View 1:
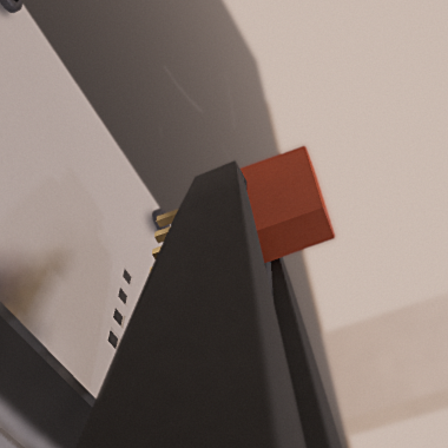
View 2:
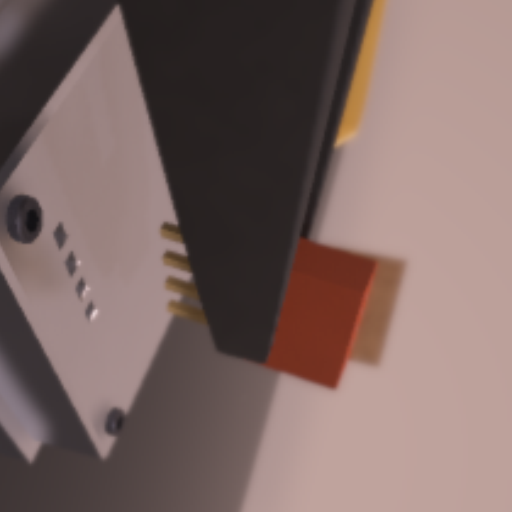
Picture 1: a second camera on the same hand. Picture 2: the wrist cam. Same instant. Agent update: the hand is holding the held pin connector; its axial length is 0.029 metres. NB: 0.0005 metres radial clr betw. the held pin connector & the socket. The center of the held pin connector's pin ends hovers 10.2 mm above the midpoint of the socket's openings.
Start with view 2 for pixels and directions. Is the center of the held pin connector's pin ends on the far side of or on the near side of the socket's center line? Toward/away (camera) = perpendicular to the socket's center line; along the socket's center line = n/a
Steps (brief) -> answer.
View 2: tip at (165, 269), socket at (77, 275)
View 1: tip at (155, 246), socket at (121, 306)
Let g be the gap along the axis, d the offset away from view 2's camera, and s the offset downward in view 2
s ≈ -3.4 mm
In view 2 it looks 12.3 mm out along the axis: 0.89 g + 0.46 d + 0.01 s = 12.3
In view 1 it looks -7.6 mm across the axis (down is positive): -0.98 d + 0.22 s = -7.6
Solving: g = 10.2 mm, d = 7.0 mm
Final answer: Far side
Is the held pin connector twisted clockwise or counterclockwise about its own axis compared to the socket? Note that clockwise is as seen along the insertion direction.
Clockwise
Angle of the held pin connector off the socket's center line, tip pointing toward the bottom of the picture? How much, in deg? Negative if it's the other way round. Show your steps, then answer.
Tip at (165, 269)
20 mm back along its center line: (293, 311)
If it were straight, that would be at (296, 298)
The difference has a component of 14.0 px toward the bottom of the picture
At about 7.21 px/mm, that's 14.0 / 7.21 = 1.9 mm
Its rear end leans asin(1.9 / 20) = 5° that way, so its tip points toward the top of the picture
Final answer: -5
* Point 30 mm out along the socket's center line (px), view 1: (280, 249)
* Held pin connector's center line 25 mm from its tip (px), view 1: (294, 196)
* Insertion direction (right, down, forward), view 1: [-0.92, 0.34, 0.19]
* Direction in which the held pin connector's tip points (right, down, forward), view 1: [-0.94, 0.33, 0.09]
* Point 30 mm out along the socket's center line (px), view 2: (281, 321)
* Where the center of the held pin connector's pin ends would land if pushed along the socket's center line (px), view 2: (103, 256)
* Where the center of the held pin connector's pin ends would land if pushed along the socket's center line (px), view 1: (103, 265)
